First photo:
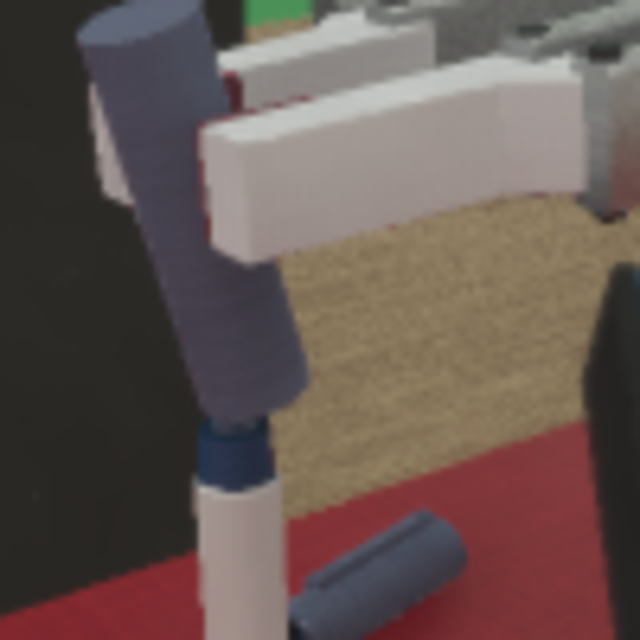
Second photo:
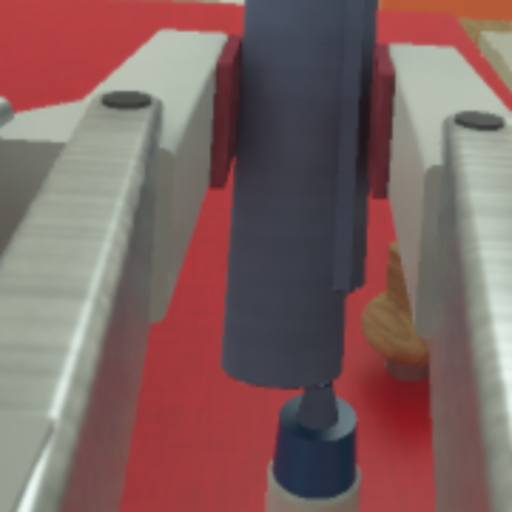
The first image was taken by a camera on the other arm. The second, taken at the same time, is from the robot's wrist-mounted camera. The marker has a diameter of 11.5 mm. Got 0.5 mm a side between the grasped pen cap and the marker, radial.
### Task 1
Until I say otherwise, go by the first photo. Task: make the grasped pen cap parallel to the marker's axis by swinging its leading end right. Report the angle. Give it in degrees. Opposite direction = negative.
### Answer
-13
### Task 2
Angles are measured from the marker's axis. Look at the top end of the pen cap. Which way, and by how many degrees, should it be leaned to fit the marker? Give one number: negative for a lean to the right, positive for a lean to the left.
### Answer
-13°
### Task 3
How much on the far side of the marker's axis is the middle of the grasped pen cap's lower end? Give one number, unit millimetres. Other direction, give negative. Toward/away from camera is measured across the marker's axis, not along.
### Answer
-4.0
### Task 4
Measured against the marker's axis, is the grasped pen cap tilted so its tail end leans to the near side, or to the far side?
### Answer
near side
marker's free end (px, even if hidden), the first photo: (232, 394)
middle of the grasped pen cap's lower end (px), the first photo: (256, 390)
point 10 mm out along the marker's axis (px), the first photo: (228, 328)
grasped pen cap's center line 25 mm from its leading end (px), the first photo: (206, 233)
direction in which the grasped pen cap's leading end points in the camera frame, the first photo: [0.26, 0.83, 0.49]
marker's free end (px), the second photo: (319, 380)
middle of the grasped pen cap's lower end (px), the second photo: (281, 368)
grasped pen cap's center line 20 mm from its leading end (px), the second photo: (290, 211)
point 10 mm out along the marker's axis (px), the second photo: (324, 309)
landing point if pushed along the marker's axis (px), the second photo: (280, 383)
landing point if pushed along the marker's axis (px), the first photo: (257, 403)
